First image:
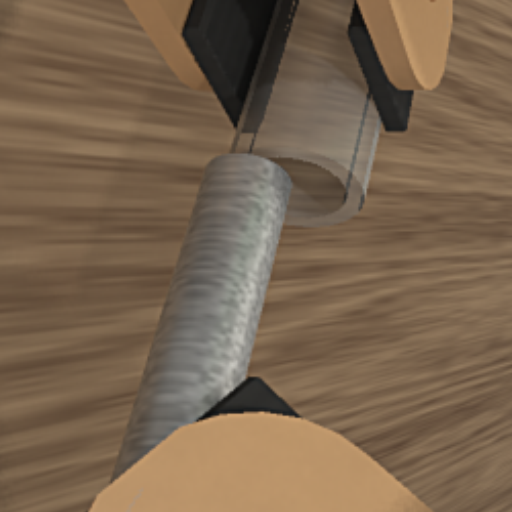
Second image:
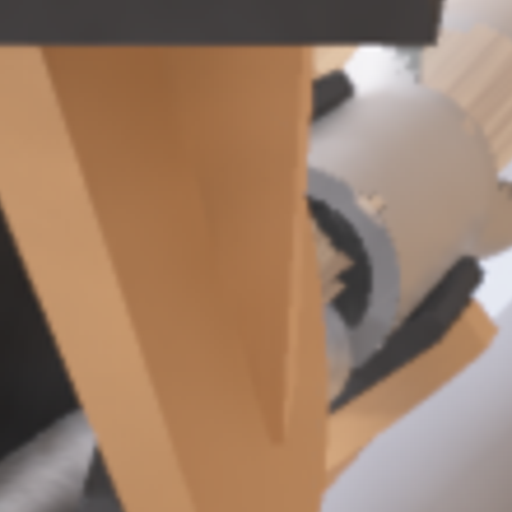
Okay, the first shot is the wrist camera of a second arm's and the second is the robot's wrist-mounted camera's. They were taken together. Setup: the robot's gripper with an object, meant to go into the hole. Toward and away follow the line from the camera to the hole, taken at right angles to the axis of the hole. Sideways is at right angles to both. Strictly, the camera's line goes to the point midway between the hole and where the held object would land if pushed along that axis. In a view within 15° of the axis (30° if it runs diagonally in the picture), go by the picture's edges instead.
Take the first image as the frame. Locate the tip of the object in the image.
(248, 178)
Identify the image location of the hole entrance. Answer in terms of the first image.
(294, 188)
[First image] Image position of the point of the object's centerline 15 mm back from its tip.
(207, 331)
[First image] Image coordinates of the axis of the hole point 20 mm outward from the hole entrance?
(238, 395)
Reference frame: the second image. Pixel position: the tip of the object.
(286, 349)
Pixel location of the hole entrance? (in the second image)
(289, 275)
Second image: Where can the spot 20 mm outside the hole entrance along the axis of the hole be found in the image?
(194, 355)
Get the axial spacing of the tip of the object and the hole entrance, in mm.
0.7
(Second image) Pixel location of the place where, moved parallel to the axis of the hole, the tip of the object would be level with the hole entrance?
(289, 346)
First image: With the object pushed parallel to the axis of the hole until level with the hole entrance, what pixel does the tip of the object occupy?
(250, 172)
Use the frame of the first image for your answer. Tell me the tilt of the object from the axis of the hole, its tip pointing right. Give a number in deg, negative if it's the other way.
-1
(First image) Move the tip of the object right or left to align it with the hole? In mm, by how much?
3.8 mm right
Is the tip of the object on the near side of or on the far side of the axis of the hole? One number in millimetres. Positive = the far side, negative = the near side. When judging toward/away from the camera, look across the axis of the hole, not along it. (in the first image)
-0.8
